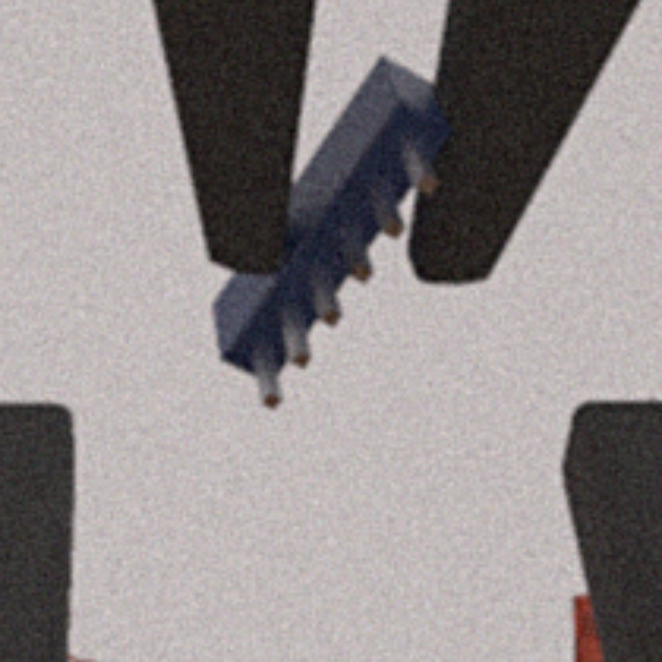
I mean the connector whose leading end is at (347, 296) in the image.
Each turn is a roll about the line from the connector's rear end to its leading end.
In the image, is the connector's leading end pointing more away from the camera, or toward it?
Toward
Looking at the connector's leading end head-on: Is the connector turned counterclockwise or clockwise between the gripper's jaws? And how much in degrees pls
26° clockwise
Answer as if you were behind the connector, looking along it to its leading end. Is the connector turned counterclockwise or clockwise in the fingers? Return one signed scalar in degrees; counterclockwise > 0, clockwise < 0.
+26
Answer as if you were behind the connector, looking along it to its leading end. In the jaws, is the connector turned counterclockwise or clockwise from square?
Counterclockwise
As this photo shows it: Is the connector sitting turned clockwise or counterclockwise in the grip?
Clockwise
